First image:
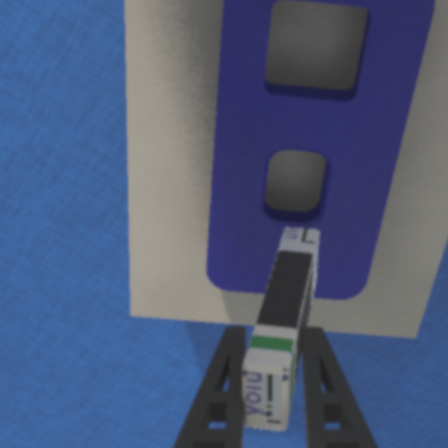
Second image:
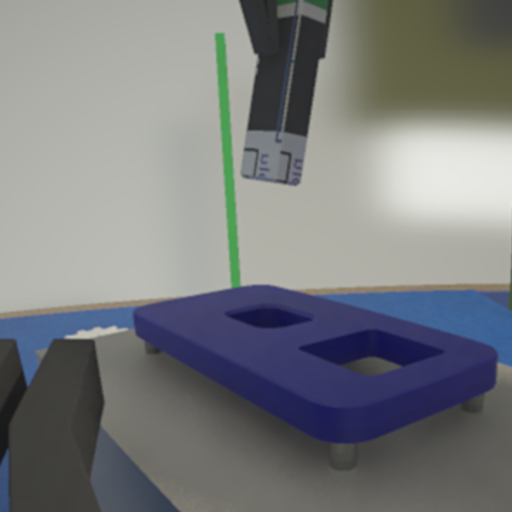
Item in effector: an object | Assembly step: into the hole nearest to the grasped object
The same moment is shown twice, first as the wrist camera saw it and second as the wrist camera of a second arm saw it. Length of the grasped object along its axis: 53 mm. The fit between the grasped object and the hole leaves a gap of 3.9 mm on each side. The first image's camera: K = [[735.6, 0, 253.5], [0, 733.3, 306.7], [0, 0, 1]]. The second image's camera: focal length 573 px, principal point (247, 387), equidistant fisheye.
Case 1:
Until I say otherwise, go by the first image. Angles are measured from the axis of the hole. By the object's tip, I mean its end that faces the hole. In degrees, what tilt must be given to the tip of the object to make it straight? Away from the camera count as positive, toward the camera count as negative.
-7.4°
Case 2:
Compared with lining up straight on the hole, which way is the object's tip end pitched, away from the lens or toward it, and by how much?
Away from the lens, 7.4°
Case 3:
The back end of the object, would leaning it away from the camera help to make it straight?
Yes
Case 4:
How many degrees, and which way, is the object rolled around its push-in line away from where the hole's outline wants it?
5.5° counterclockwise.
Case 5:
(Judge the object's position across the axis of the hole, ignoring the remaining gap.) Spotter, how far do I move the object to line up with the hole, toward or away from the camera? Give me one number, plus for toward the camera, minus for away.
-2.9 mm
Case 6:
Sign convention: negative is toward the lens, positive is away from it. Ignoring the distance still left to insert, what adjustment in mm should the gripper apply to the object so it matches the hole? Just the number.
2.9
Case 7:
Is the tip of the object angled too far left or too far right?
Too far right
